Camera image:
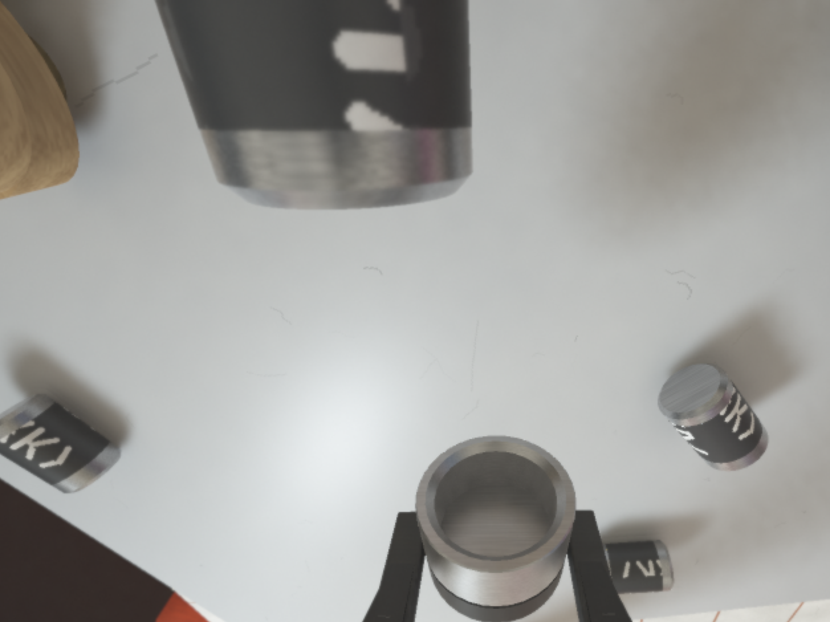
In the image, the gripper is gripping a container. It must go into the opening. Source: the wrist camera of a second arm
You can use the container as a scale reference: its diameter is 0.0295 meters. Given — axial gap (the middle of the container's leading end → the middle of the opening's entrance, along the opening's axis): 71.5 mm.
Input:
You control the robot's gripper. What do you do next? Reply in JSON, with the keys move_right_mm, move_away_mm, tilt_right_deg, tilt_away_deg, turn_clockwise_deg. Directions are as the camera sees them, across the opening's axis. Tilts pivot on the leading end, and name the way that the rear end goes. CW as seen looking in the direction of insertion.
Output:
{"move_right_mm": 17.7, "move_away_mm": 1.5, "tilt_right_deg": -1, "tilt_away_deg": -8, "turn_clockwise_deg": 0}

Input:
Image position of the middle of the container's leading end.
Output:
(356, 190)

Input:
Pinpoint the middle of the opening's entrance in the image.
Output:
(495, 493)

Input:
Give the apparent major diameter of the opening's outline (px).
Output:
124 px

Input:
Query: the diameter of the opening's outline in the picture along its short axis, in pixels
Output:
105 px

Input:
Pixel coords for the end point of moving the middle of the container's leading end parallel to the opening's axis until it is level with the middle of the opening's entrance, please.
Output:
(424, 508)

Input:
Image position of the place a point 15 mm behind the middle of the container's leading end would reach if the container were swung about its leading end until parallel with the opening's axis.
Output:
(322, 32)
